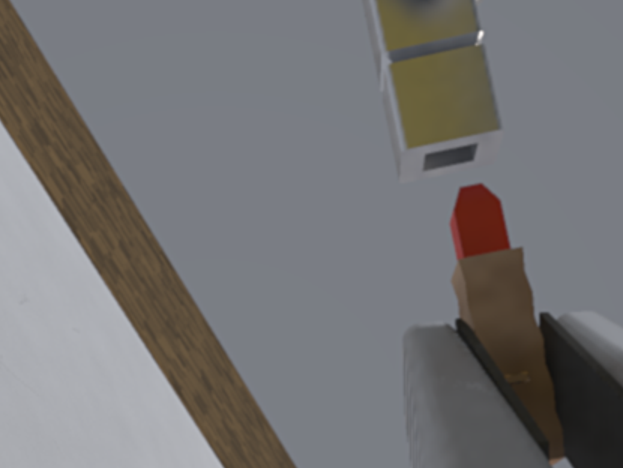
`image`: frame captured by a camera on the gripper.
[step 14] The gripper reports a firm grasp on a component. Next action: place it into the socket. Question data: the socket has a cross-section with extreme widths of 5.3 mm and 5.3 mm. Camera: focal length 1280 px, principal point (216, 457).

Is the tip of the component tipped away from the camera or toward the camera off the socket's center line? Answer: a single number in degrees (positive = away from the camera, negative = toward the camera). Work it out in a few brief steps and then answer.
Tip at (469, 188)
20 mm back along its center line: (510, 383)
If it were straight, that would be at (510, 383)
The difference has a component of 0.0 px toward the camera
At about 1.46 px/mm, that's 0.0 / 1.46 = 0.0 mm
Its rear end leans asin(0.0 / 20) = 0° that way
So: 0
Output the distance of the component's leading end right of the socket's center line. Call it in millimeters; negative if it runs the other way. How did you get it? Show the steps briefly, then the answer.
Tip at (469, 188), socket at (449, 157)
Gap along the axis ≈ 3.7 mm
Pushed straight in, it lands at (462, 152)
Its miss has a component of 12.9 px right
Scale that way ≈ 10.3 px/mm
Offset = 12.9 / 10.3 = 1.3 mm
So: 1.3
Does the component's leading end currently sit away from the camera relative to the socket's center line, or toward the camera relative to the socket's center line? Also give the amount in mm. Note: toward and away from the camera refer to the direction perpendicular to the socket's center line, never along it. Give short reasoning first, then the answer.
Tip at (469, 188), socket at (449, 157)
Gap along the axis ≈ 3.7 mm
Pushed straight in, it lands at (462, 152)
Its miss has a component of 1.6 px toward the camera
Scale that way ≈ 3.2 px/mm
Offset = 1.6 / 3.2 = 0.5 mm
So: Toward, 0.5 mm
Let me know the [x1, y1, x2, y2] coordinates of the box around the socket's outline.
[422, 142, 478, 171]
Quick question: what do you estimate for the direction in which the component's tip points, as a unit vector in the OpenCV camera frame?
[-0.18, -0.98, 0.13]
